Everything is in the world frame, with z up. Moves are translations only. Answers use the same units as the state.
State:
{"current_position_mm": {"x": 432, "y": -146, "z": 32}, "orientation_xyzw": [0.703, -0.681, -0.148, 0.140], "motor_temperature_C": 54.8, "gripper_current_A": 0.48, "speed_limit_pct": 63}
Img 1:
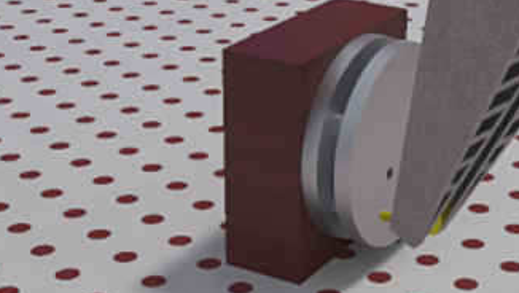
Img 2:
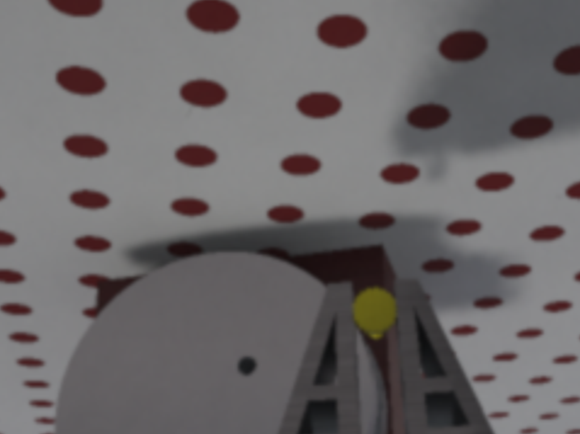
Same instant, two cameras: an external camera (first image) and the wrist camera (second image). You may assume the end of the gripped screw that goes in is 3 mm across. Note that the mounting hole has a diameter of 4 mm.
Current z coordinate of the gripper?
32
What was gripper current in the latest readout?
0.48 A
